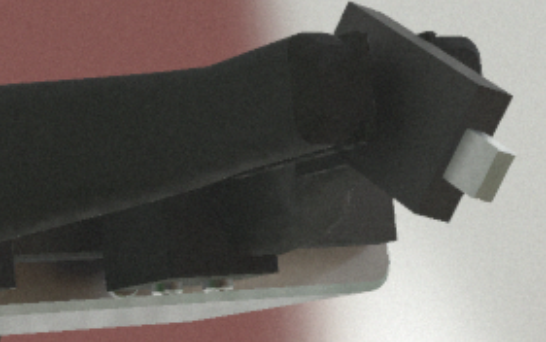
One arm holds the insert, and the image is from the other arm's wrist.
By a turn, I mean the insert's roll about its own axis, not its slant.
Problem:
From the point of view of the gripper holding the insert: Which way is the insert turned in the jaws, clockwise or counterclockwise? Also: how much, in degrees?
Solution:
Counterclockwise, 14 degrees
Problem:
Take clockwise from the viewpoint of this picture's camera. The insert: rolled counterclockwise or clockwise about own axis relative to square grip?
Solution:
Clockwise
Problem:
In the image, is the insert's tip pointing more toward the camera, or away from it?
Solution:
Toward
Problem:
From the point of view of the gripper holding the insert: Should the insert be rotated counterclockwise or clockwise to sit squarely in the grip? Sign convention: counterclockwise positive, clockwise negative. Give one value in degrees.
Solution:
-14
